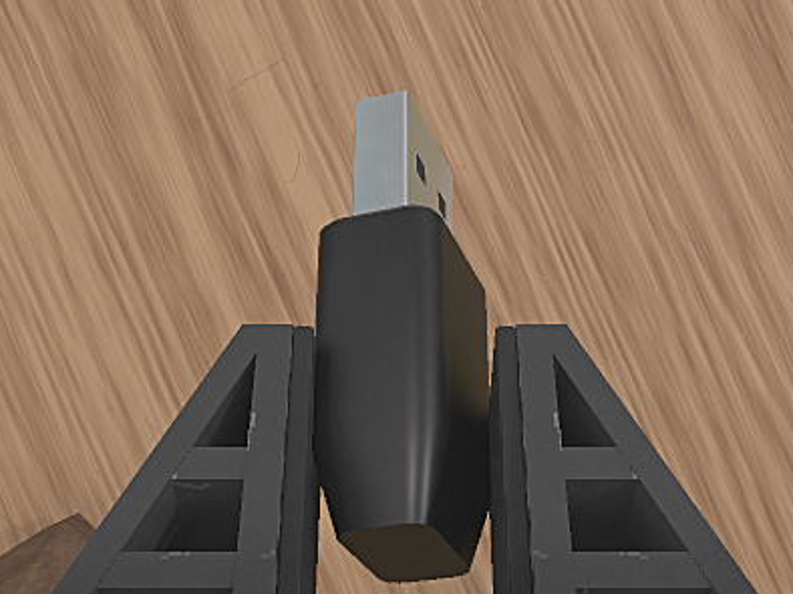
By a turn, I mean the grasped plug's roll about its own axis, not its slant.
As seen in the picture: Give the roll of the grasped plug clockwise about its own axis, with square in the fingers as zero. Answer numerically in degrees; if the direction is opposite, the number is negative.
-19
